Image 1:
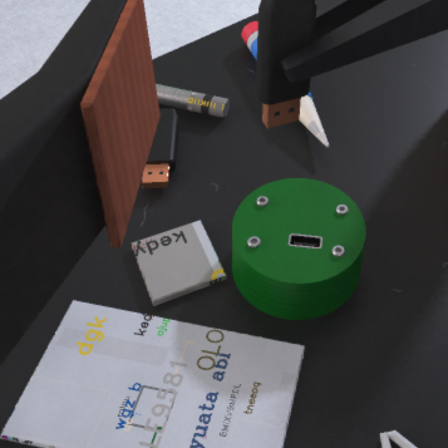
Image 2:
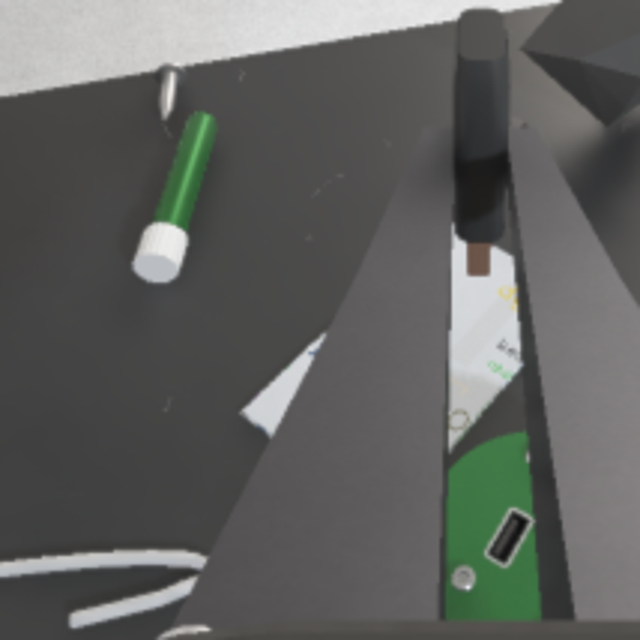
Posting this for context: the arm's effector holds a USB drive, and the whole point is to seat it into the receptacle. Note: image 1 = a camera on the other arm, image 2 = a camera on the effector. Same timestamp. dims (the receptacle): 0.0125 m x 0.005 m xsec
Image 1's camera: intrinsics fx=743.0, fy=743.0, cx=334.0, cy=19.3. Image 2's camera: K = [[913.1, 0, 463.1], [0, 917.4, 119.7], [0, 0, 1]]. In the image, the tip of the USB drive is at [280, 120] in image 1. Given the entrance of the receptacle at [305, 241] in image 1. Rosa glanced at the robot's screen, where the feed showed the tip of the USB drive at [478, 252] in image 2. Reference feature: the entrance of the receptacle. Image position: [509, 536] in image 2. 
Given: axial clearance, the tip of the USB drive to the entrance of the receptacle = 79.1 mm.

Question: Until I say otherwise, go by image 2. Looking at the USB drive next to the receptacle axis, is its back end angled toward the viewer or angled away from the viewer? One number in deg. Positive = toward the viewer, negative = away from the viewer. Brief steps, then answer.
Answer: If it were straight, the USB drive would be seen about 42° from end-on
It's seen about 41° from end-on
Its back end leans 42 - 41 = 1° toward the viewer, so its tip points away from the viewer
Answer: 1

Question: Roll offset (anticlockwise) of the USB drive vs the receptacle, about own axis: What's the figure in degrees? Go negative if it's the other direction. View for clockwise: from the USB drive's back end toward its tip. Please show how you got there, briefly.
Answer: Across its tip, its midline runs from [466, 252] to [489, 252]
Matched to the receptacle, that would run from [468, 248] to [488, 257]
So it's rolled about 32° anticlockwise
Answer: 32

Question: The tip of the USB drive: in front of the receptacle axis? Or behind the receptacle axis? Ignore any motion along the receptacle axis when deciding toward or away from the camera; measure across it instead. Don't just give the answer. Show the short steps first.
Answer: Image 2: tip at [478, 252], receptacle at [509, 536]
Image 1: tip at [280, 120], receptacle at [305, 241]
Let g be the gap along the axis, d the offset away from image 2's camera, and s the offset to the right in image 2
s ≈ -9.5 mm
In image 2 it looks 49.5 mm out along the axis: 0.44 g + 0.9 d + 0.04 s = 49.5
In image 1 it looks 38.8 mm out along the axis: 0.64 g - 0.32 d + 0.7 s = 38.8
Solving: g = 79.3 mm, d = 16.6 mm
Answer: Behind

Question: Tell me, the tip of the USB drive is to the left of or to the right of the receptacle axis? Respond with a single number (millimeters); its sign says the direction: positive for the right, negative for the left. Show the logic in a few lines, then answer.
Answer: Tip at [478, 252], receptacle at [509, 536]
Gap along the axis ≈ 79.1 mm
Pushed straight in, it lands at [473, 467]
Its miss has a component of 39.3 px to the left
Scale that way ≈ 4.12 px/mm
Offset = 39.3 / 4.12 = 9.5 mm
Answer: -9.5

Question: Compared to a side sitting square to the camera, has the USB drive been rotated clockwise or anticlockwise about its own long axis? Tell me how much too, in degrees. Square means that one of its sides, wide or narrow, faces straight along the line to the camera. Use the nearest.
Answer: Anticlockwise, 1°

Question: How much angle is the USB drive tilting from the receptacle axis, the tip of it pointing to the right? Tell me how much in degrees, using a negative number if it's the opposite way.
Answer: 0
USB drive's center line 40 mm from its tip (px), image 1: [286, 23]
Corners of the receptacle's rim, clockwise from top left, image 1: [291, 234], [320, 238], [319, 247], [289, 244]
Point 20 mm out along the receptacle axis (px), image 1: [307, 208]
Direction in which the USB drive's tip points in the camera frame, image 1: [-0.09, 0.83, 0.55]
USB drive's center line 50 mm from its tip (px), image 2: [481, 43]
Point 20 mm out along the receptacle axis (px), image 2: [512, 493]
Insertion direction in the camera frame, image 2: [-0.01, 0.77, 0.64]
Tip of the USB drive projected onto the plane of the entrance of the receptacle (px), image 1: [274, 270]
